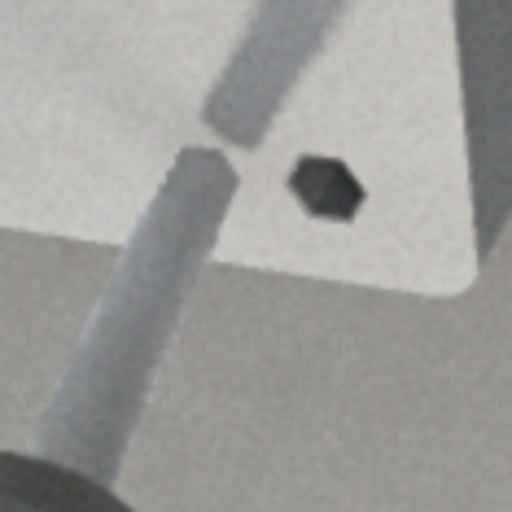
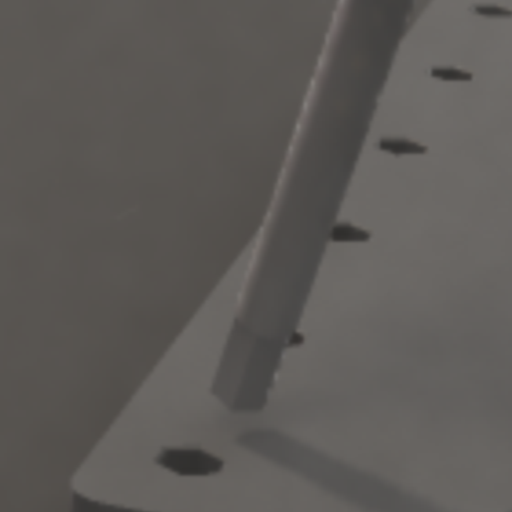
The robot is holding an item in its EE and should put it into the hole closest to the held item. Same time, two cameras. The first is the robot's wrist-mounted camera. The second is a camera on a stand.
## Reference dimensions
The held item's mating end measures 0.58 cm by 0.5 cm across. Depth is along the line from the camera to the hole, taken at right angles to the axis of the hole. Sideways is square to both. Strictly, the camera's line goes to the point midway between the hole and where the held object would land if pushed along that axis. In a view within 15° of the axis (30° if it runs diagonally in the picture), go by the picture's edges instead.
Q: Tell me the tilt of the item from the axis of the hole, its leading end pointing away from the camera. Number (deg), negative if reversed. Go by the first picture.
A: +21
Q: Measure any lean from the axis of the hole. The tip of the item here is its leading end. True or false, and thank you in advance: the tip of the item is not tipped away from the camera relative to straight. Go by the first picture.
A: False
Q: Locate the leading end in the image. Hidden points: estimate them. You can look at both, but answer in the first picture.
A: (202, 177)
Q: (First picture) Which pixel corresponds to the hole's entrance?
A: (325, 189)
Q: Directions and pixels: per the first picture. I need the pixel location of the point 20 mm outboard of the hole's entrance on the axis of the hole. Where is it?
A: (218, 350)
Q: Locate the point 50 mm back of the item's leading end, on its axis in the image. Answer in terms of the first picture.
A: (62, 480)
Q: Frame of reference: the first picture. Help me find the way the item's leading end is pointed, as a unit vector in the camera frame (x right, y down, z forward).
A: [0.01, -0.40, 0.92]
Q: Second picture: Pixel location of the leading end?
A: (239, 394)
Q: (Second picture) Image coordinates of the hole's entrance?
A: (191, 459)
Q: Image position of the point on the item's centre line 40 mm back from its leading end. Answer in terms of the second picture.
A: (359, 51)
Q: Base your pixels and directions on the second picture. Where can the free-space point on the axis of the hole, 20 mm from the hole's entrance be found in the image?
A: (207, 253)
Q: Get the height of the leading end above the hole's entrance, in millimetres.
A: 3.4 mm
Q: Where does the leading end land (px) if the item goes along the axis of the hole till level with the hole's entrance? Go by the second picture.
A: (236, 428)
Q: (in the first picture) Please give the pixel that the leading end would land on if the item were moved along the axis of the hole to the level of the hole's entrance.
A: (221, 151)
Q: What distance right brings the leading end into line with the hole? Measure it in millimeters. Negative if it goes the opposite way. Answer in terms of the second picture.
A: -3.8
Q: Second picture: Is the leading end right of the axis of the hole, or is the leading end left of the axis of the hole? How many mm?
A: Right, 3.8 mm
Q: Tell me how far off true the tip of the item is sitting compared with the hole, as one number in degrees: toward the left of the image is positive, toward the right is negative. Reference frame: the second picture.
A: 10°
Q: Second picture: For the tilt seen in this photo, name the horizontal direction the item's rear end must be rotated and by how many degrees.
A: Left, 10°
